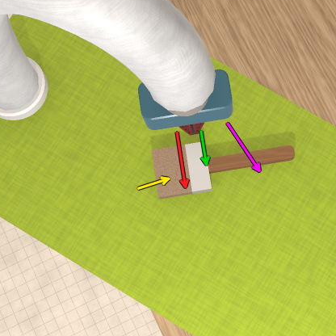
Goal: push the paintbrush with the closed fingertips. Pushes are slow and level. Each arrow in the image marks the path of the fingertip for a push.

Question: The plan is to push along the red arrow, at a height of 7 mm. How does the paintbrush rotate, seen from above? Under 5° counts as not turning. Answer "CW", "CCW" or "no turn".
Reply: CCW
